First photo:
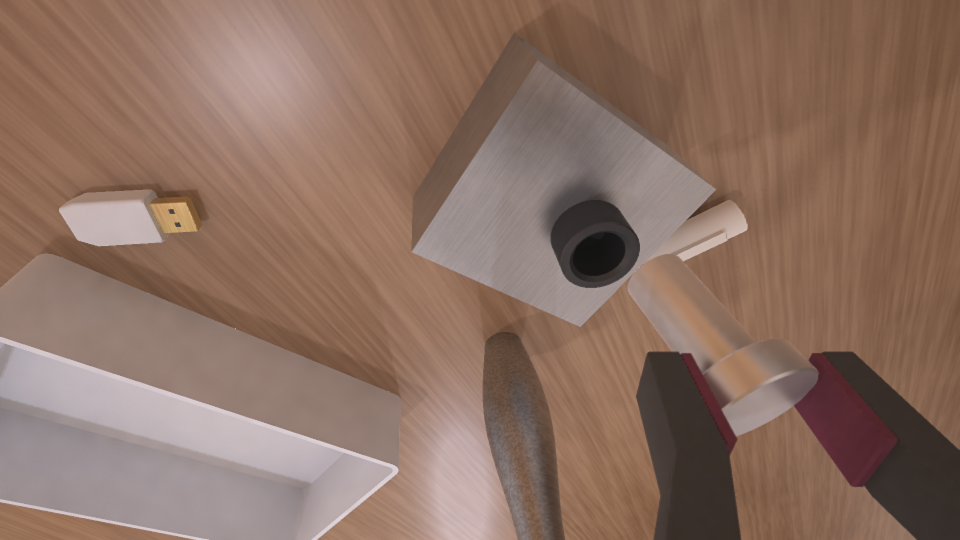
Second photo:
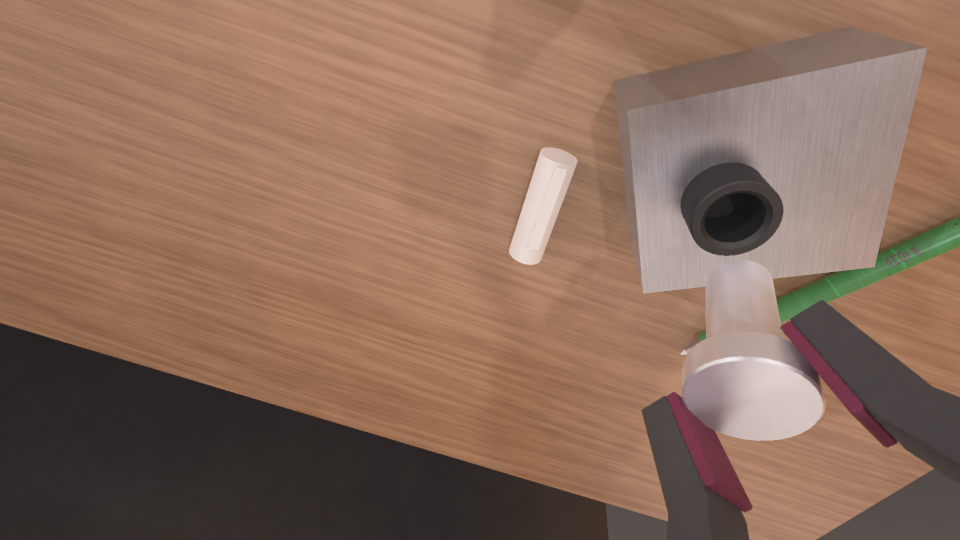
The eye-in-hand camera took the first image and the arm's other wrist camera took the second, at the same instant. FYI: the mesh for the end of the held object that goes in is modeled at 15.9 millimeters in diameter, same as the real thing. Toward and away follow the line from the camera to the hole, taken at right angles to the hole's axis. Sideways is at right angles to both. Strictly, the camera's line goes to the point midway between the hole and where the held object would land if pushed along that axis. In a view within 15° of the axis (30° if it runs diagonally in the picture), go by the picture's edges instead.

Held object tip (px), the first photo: (654, 276)
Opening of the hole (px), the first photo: (600, 257)
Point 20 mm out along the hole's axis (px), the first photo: (624, 301)
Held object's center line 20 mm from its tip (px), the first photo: (702, 334)
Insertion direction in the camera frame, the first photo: [-0.11, -0.59, 0.80]
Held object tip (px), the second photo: (738, 283)
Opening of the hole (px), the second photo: (736, 220)
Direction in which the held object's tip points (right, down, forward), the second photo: [0.35, -0.58, 0.73]
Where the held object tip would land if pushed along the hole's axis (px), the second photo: (719, 249)
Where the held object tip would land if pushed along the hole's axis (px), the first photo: (631, 241)
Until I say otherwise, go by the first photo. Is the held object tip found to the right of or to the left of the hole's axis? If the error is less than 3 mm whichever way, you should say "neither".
Right
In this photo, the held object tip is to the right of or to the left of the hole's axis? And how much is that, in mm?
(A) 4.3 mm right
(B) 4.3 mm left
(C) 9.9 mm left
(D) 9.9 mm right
D
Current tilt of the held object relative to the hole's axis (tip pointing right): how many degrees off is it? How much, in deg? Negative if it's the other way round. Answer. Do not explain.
-5
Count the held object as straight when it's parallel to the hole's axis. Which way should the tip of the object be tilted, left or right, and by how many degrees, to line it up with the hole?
Right, 5 degrees
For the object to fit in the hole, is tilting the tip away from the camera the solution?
Yes
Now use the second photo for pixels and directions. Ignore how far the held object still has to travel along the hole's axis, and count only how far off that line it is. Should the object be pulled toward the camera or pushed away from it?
pulled
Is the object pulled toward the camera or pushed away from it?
pushed
